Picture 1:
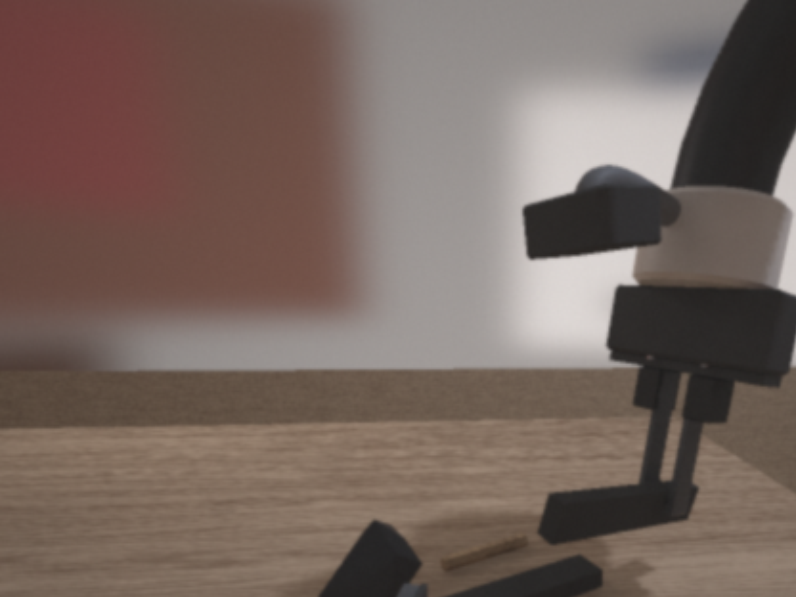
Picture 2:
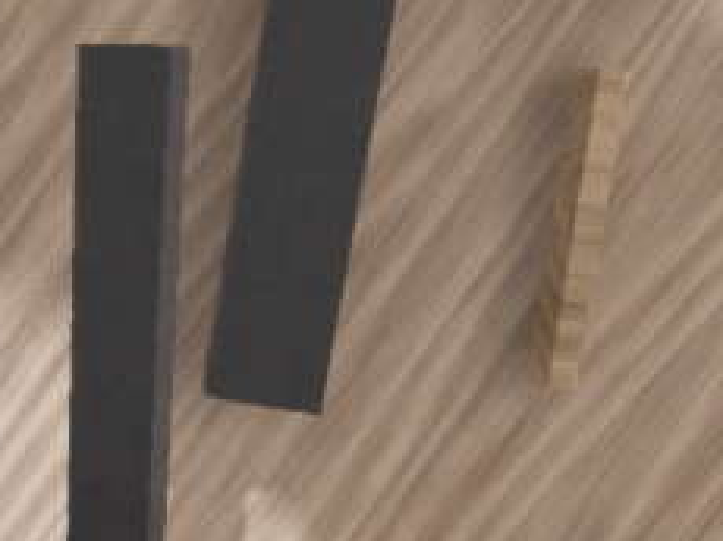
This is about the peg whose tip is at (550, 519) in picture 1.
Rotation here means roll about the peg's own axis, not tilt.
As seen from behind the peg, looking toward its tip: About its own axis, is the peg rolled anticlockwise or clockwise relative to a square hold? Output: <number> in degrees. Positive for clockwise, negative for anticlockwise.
-9
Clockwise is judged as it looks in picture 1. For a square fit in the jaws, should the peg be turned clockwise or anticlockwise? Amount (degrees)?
anticlockwise, 9°
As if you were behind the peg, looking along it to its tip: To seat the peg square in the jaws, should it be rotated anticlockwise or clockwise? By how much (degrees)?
clockwise, 9°
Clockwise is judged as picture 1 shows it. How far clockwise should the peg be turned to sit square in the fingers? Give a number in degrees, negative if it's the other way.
-9
